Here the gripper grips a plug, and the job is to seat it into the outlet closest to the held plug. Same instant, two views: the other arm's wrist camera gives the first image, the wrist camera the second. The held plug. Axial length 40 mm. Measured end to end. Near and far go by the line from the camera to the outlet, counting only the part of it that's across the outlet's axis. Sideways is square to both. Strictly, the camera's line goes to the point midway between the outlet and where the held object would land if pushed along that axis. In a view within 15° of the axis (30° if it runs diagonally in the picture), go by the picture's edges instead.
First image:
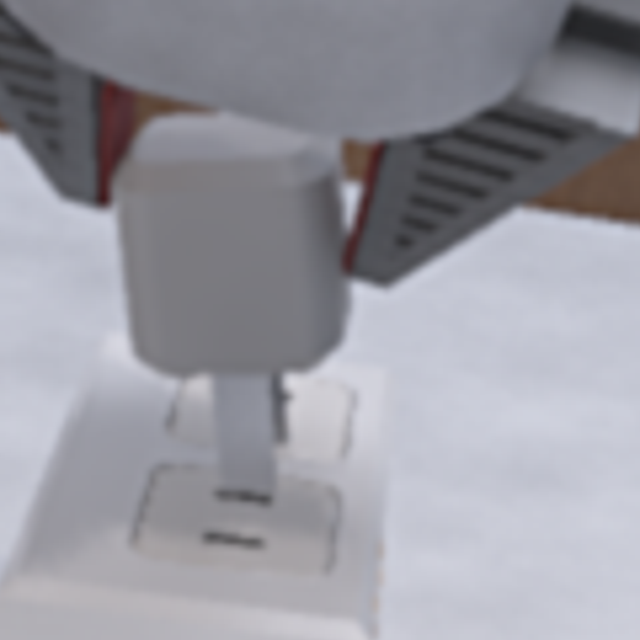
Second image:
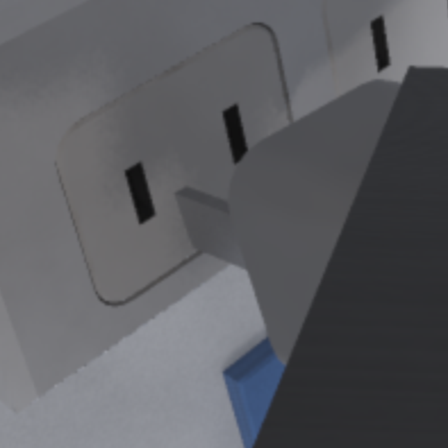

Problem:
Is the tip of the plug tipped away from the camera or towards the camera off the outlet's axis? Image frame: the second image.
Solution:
Away
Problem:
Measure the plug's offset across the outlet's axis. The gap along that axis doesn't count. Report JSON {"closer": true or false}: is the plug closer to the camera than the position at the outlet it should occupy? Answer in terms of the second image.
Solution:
{"closer": false}
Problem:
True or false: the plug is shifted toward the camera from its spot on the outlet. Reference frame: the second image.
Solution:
False
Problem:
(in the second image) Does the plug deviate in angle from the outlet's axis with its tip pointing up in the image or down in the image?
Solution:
Down
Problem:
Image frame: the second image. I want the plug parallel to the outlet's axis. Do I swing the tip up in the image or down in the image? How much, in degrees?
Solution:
Up, 4.9°
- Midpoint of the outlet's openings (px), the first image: (239, 518)
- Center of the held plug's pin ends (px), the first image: (256, 467)
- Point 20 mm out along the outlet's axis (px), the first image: (257, 357)
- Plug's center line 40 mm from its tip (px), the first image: (225, 136)
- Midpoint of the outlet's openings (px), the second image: (189, 163)
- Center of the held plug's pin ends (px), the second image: (238, 187)
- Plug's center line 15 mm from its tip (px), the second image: (328, 218)
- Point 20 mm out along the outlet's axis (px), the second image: (320, 231)
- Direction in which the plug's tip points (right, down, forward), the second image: [-0.68, -0.15, 0.71]
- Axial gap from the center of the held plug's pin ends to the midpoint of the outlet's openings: 6 mm
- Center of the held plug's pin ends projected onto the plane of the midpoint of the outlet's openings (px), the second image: (200, 167)
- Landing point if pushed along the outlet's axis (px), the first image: (251, 515)
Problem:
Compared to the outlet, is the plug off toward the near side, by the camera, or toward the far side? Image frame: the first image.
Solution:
Toward the far side, 1 mm.
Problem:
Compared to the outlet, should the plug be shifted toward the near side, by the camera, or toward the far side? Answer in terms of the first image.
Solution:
Toward the near side, 1 mm.
